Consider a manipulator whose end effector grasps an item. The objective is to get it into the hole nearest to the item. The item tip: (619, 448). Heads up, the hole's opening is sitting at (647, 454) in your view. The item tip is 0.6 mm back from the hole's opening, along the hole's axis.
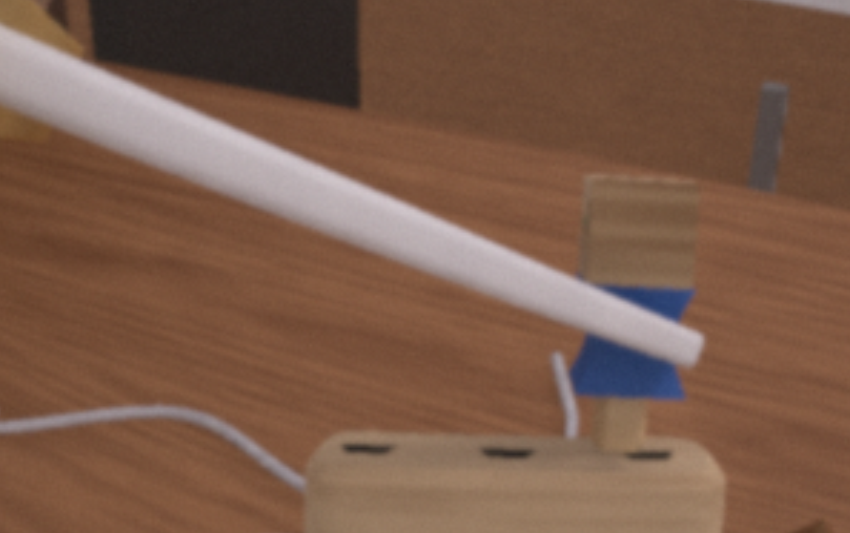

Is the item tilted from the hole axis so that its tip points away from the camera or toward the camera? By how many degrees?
away, 1°

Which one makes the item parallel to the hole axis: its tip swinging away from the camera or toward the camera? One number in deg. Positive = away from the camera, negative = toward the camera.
-1

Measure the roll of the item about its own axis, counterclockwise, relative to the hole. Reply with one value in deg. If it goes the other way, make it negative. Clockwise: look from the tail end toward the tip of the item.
+1

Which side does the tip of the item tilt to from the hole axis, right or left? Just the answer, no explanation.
left

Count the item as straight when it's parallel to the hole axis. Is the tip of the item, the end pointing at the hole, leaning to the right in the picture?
No

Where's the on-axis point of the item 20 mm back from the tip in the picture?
(631, 303)

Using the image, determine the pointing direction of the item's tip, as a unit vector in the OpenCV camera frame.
[-0.06, 1.00, 0.05]

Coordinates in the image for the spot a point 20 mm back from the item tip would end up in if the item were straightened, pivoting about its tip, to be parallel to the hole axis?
(625, 302)

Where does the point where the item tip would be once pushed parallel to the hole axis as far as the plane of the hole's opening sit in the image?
(618, 452)

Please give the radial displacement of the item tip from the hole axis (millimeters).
4 mm
